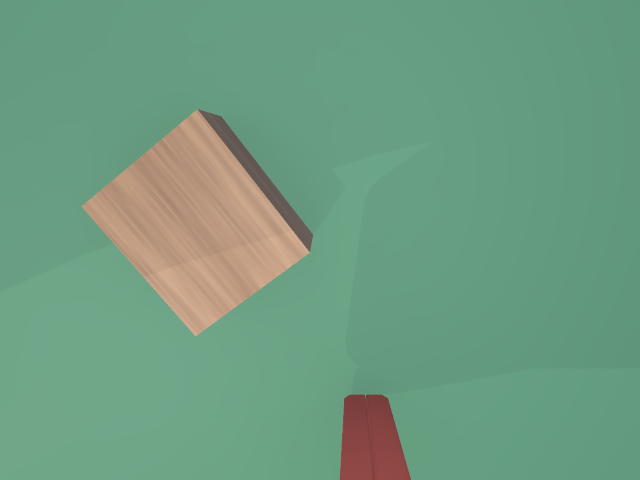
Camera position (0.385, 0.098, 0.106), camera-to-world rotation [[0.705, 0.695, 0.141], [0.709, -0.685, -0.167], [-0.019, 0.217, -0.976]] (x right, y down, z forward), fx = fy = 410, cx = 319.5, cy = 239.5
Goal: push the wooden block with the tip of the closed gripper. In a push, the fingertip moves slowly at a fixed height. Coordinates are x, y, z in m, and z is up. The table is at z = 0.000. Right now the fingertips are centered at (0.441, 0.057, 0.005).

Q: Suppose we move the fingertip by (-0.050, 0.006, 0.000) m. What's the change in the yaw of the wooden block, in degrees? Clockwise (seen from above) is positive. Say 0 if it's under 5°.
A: 0
